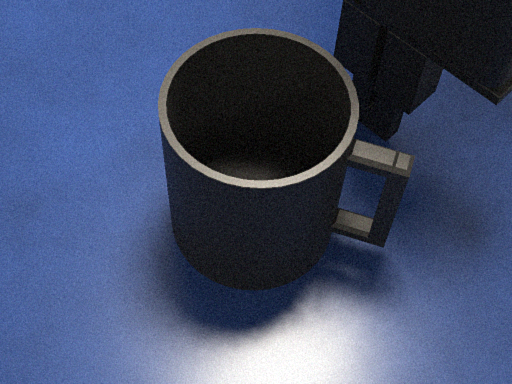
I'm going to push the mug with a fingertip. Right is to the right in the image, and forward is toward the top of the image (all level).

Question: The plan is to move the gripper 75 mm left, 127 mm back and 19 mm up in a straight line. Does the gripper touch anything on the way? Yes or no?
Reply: Yes
